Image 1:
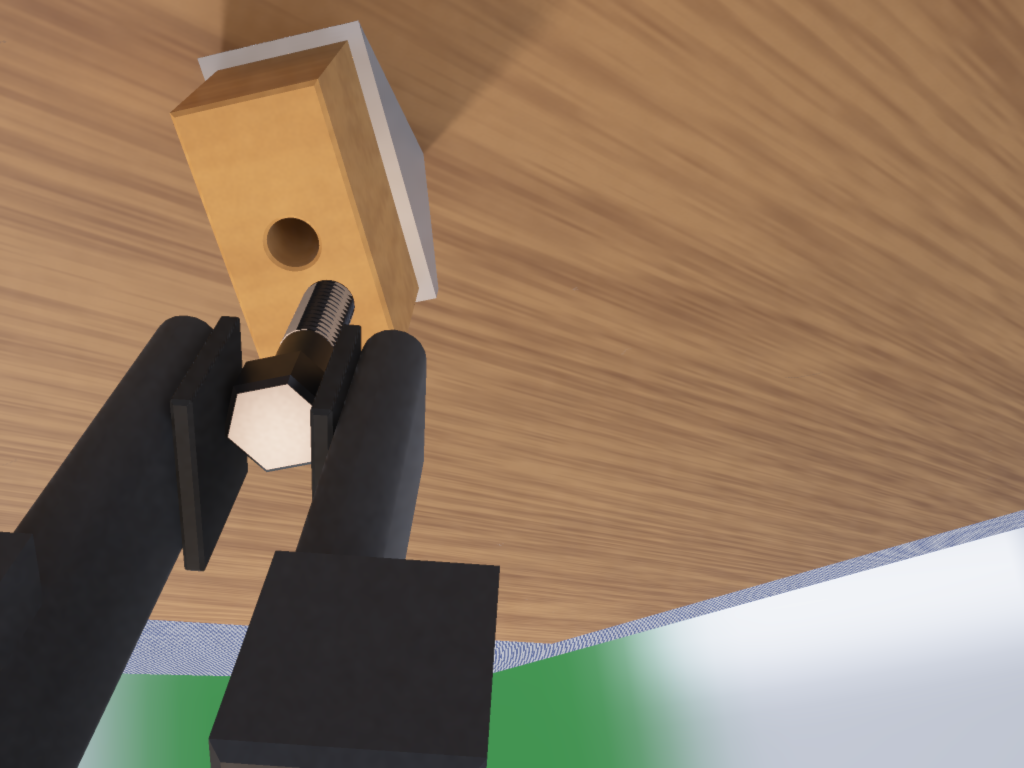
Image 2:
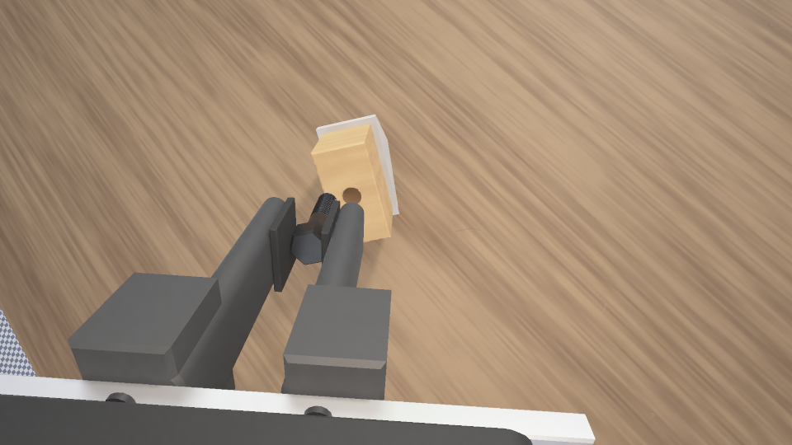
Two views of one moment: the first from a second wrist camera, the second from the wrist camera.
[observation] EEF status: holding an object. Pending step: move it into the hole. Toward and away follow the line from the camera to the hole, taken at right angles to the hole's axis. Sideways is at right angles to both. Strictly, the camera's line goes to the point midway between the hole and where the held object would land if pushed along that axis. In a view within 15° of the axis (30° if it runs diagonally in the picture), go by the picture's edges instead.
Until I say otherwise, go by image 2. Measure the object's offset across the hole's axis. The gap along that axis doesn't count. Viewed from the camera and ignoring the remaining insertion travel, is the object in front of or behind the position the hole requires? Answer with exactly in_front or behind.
in_front
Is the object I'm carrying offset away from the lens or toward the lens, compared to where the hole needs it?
It's offset toward the lens.
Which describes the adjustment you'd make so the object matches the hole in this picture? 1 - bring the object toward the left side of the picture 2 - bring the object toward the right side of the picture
2
